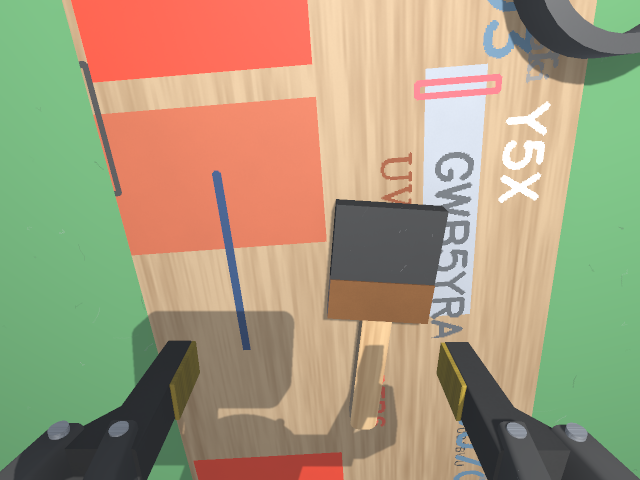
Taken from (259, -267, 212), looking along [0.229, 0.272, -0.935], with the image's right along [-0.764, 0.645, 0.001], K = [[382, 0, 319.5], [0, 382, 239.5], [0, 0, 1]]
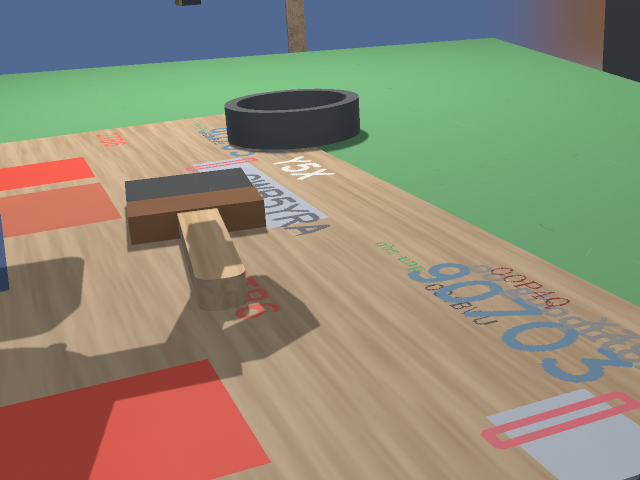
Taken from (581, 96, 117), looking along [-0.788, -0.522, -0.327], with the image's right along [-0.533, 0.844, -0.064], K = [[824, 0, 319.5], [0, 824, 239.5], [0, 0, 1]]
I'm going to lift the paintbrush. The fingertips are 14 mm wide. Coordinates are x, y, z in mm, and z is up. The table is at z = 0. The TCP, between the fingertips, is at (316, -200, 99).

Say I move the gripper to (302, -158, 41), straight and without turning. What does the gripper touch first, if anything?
Nothing

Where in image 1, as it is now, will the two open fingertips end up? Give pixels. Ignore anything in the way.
(308, 321) and (472, 322)

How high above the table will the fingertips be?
41 mm

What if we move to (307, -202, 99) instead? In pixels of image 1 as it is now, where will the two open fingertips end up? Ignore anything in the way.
(212, 338) and (457, 339)
